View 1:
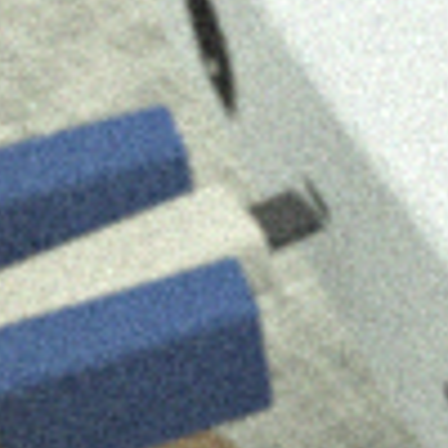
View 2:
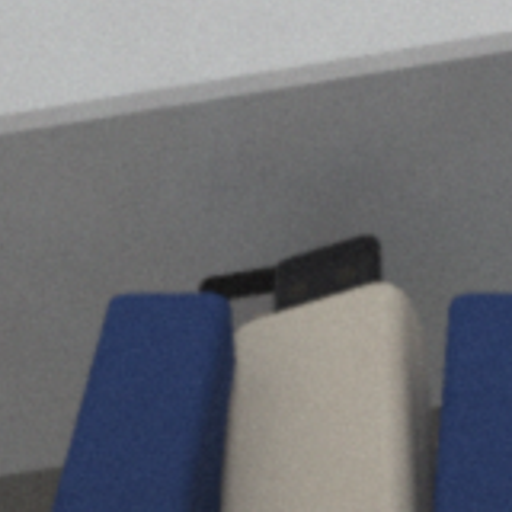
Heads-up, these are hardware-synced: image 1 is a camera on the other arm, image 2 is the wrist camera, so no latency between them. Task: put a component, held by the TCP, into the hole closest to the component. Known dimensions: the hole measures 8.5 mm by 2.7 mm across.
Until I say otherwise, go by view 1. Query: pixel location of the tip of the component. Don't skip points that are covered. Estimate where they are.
(308, 208)
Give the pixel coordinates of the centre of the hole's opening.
(317, 199)
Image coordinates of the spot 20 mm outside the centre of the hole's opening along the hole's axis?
(137, 256)
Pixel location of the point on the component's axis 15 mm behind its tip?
(174, 265)
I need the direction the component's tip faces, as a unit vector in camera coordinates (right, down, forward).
[0.82, -0.38, 0.42]
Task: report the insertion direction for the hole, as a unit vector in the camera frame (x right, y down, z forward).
[0.87, -0.30, 0.40]
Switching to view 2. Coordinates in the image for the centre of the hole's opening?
(252, 283)
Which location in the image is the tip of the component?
(328, 255)
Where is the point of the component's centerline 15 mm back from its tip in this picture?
(328, 438)
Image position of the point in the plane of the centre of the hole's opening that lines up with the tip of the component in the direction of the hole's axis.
(331, 223)
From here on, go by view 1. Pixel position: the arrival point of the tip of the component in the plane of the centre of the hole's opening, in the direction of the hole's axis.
(335, 199)
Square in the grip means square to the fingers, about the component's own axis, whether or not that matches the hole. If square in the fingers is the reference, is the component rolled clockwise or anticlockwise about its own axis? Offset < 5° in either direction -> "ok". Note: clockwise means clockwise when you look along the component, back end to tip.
anticlockwise
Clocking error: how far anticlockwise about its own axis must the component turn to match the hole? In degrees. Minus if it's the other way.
-5.8
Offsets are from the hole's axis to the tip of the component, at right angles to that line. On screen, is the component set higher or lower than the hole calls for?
lower
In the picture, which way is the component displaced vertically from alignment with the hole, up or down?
Down
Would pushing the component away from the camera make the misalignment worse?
No
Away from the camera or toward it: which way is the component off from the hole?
toward
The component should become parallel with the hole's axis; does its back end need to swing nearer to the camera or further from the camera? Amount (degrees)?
further, 2.0°
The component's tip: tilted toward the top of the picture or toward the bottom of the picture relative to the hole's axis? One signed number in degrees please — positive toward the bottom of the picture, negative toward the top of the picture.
-5.4
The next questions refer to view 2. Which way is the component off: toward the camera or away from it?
Toward the camera, 7 mm.
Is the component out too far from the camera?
No
